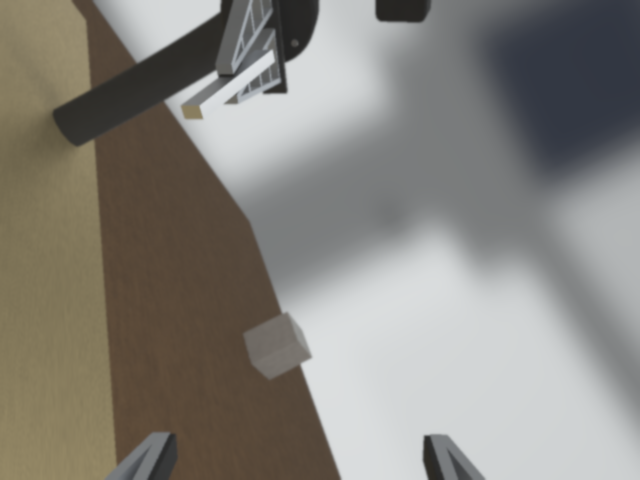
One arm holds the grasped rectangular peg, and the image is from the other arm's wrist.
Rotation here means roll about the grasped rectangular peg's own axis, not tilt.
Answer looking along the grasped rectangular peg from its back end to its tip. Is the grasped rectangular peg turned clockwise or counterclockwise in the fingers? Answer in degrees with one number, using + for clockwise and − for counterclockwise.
4.7

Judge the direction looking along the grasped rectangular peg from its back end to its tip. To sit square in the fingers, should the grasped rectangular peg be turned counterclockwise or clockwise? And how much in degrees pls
4.7 degrees counterclockwise

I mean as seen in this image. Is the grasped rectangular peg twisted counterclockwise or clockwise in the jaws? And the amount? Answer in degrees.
4.7 degrees counterclockwise
